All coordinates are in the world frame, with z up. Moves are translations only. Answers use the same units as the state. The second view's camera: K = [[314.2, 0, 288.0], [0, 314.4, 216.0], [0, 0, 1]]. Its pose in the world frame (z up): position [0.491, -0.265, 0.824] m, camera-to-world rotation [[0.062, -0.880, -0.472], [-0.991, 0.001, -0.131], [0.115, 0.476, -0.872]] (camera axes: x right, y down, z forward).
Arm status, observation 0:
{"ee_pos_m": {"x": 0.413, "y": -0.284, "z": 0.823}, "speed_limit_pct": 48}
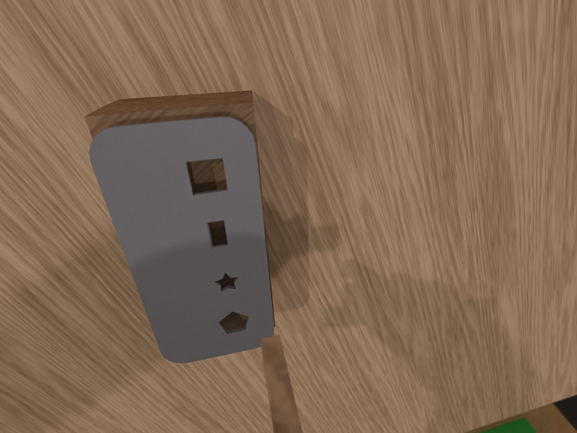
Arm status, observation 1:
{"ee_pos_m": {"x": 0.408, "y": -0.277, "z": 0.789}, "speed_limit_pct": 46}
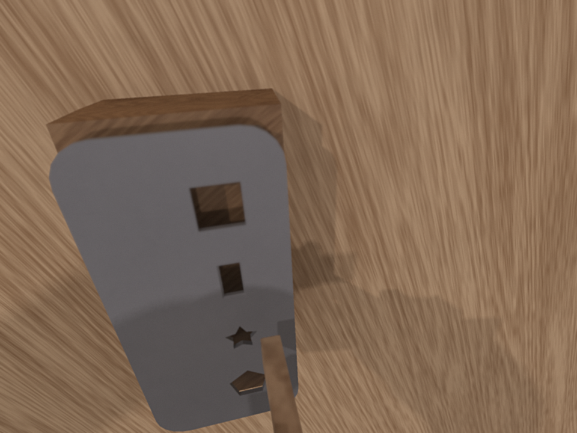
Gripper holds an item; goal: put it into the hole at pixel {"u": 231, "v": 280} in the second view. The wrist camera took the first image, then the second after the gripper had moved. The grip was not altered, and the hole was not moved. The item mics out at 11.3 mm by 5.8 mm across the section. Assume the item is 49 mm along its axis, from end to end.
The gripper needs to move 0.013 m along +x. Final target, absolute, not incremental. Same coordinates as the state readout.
{"x": 0.421, "y": -0.277, "z": 0.789}
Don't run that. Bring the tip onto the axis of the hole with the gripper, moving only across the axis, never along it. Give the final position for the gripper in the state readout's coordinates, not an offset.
{"x": 0.428, "y": -0.266, "z": 0.790}
